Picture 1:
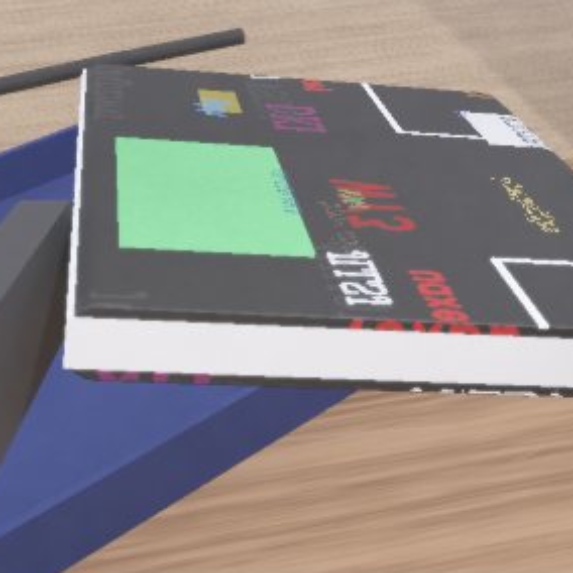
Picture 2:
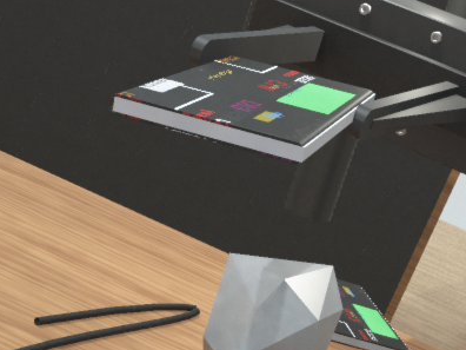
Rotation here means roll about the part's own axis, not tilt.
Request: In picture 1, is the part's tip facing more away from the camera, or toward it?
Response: Away

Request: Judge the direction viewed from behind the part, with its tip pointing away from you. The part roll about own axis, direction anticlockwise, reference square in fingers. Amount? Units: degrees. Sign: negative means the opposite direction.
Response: -7
